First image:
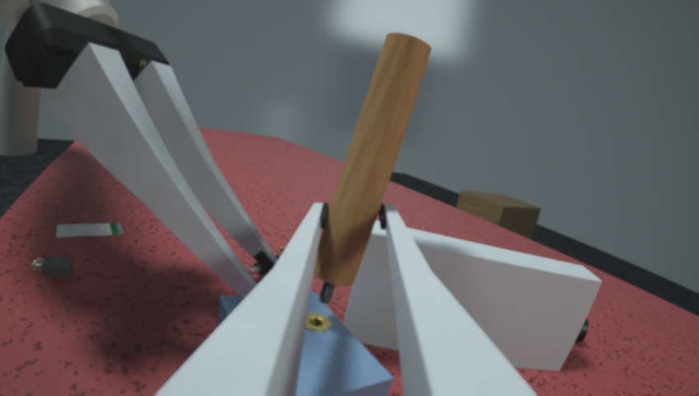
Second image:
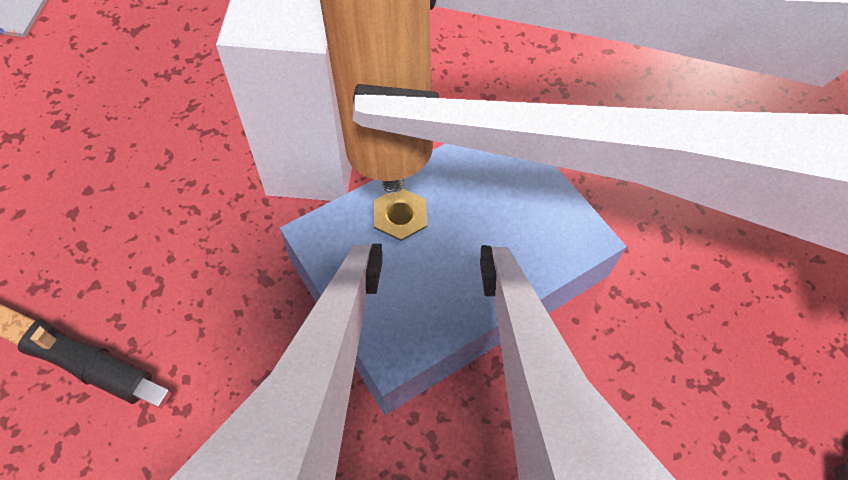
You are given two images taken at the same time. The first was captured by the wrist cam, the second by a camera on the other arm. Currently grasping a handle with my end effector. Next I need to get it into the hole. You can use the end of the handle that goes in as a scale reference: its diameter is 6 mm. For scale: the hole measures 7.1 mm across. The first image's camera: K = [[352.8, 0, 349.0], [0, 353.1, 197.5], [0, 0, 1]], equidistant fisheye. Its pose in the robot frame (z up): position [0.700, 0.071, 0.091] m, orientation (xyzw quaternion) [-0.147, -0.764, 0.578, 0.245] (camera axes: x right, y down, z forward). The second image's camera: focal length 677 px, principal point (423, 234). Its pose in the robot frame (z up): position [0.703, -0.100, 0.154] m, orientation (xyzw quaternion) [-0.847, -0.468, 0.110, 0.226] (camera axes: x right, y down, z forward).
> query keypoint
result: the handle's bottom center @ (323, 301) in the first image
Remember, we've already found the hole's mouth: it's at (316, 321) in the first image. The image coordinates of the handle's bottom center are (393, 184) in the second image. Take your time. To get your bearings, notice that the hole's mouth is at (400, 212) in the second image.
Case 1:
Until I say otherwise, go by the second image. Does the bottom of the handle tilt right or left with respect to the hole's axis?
right
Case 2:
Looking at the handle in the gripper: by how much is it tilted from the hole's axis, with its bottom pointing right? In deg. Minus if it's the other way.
3
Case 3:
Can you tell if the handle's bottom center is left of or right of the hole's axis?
left
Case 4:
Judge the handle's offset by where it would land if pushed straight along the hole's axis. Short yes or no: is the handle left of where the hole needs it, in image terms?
Yes
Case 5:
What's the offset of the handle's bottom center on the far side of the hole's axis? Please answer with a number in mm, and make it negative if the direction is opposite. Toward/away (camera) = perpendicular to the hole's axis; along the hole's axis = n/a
1.8
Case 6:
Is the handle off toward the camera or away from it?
away
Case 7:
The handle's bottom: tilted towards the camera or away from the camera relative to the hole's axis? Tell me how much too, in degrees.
towards, 6 degrees
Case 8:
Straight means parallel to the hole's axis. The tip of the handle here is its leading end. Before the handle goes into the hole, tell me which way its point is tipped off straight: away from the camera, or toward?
Toward
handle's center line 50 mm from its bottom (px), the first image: (356, 201)
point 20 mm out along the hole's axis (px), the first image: (323, 285)
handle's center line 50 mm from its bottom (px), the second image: (377, 23)
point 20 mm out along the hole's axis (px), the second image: (399, 170)
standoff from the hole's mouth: 10.8 mm
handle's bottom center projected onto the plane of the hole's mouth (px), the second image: (393, 206)
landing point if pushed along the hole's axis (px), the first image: (319, 320)
